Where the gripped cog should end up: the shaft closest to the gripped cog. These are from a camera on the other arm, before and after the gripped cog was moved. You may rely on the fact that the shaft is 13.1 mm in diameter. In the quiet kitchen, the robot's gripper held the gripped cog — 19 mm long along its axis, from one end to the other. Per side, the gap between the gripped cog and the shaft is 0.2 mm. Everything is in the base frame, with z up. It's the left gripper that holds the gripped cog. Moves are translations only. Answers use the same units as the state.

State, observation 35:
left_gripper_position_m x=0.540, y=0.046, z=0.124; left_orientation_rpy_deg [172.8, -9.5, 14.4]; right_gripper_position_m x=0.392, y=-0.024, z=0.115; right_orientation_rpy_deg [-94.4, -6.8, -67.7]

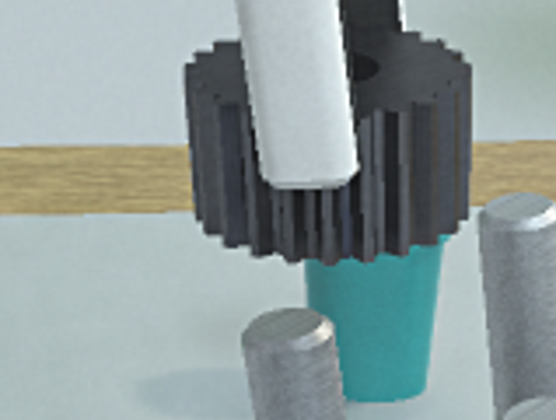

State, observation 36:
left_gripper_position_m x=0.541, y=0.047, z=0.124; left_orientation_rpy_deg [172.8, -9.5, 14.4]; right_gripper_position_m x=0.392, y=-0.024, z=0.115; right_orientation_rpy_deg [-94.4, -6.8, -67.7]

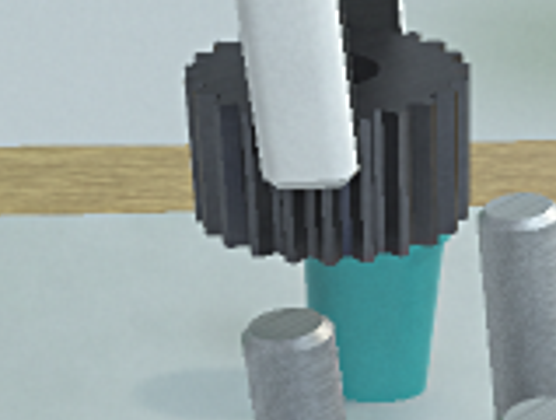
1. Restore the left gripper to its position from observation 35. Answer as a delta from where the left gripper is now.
x=-0.001, y=-0.001, z=0.000
